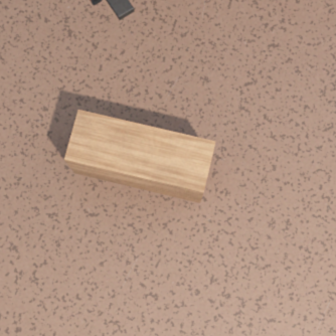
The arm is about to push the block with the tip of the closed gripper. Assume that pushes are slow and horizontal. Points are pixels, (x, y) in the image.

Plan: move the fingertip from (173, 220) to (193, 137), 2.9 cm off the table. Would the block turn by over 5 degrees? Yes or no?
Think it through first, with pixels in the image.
In the image, it goes mostly up.
The center of mass is at (141, 158).
The push's line passes right of the center of mass.
Pushing up, right of the center of mass, turns it counterclockwise.
Answer: Yes
